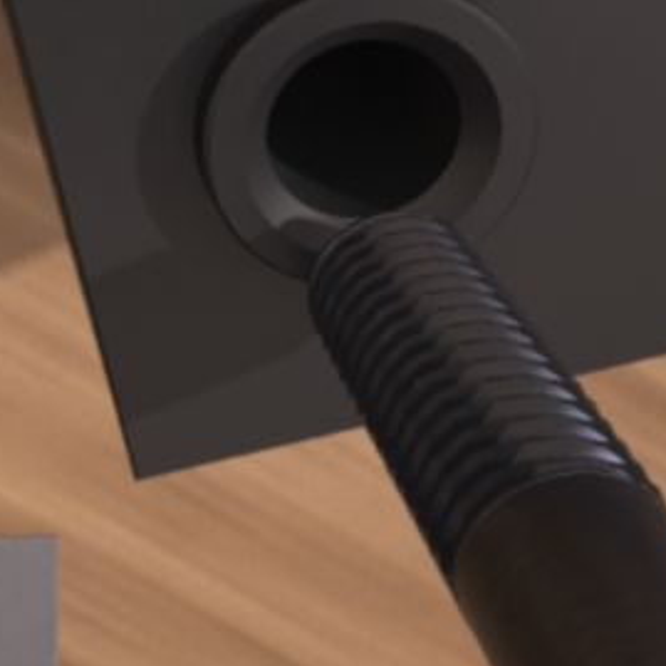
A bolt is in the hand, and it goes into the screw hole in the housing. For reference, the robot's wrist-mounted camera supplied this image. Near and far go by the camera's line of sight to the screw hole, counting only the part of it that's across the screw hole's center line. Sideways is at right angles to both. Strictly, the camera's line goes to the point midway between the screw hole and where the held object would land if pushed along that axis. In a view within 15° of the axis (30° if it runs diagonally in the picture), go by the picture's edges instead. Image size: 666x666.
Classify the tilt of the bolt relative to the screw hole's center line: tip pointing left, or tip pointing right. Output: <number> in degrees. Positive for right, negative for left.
0
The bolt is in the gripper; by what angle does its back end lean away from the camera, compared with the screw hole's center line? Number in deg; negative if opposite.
0
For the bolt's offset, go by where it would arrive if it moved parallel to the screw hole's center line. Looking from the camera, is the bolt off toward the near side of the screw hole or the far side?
Far side
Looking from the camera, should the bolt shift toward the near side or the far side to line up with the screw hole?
Near side
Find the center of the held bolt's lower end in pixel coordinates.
(392, 285)
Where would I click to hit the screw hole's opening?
(372, 142)
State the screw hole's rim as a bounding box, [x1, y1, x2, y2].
[272, 50, 471, 231]
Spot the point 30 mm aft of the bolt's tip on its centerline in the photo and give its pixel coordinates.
(575, 577)
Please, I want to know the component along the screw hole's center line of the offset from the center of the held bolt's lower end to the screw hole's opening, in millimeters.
2.6 mm
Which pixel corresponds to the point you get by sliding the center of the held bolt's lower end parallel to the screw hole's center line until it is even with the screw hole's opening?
(380, 266)
